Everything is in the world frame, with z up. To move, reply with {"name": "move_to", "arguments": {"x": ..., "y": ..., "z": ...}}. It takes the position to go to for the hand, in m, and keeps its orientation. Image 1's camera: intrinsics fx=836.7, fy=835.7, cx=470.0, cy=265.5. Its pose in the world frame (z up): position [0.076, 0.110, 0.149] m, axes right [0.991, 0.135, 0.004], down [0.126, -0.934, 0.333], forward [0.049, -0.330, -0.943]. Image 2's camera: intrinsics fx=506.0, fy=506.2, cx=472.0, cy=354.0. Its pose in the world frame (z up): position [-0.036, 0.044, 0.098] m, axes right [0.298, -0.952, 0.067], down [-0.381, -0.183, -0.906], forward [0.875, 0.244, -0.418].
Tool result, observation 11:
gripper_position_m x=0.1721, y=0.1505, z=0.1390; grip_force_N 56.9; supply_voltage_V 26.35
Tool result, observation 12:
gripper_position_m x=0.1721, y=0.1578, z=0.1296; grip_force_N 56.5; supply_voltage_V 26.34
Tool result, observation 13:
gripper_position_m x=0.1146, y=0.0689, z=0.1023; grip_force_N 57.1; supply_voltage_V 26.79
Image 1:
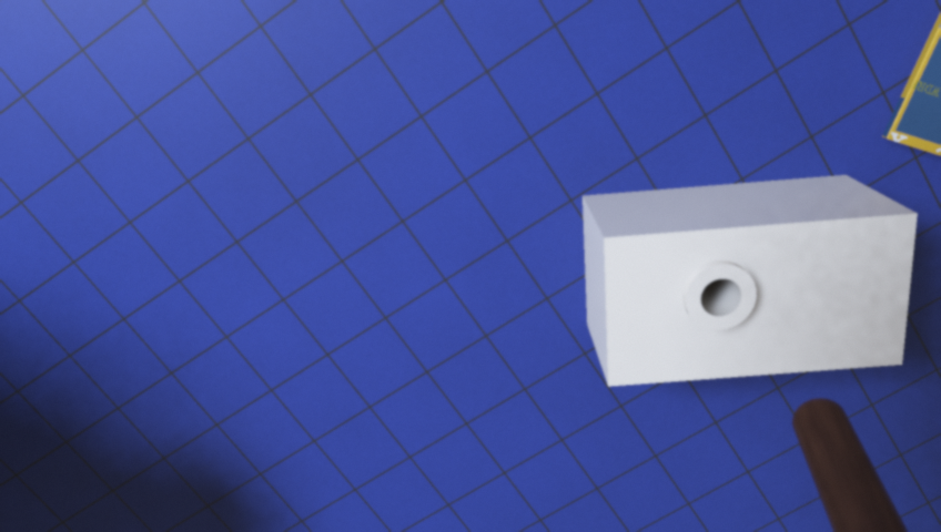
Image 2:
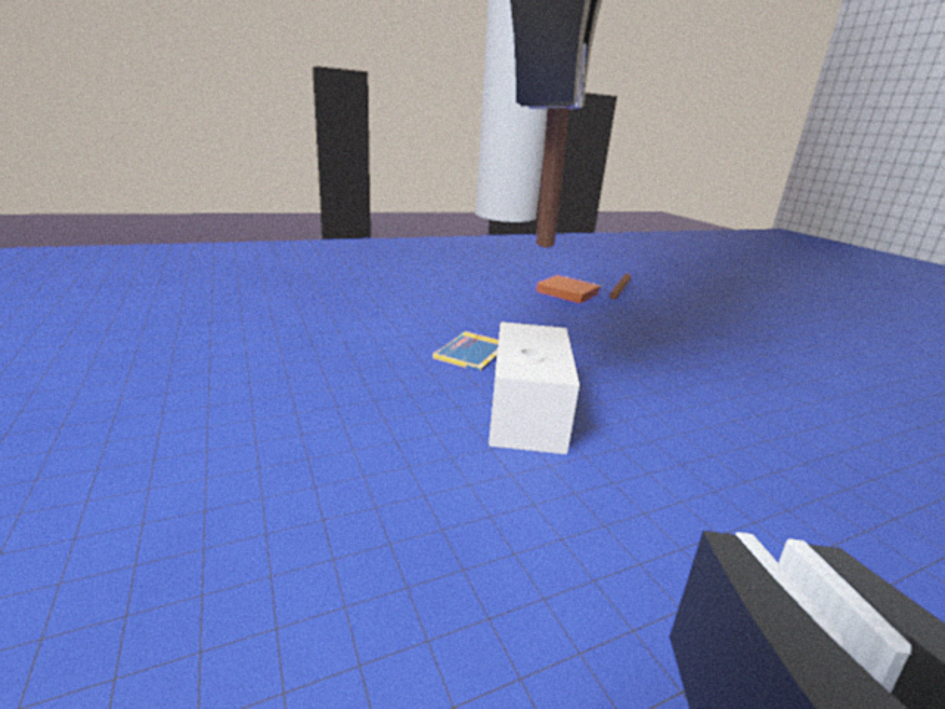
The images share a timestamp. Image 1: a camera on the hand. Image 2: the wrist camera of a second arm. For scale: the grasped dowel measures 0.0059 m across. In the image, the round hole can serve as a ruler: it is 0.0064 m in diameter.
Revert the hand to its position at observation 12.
{"name": "move_to", "arguments": {"x": 0.1721, "y": 0.1578, "z": 0.1296}}

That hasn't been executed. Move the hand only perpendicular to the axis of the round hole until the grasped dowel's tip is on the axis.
{"name": "move_to", "arguments": {"x": 0.1137, "y": 0.0694, "z": 0.1023}}
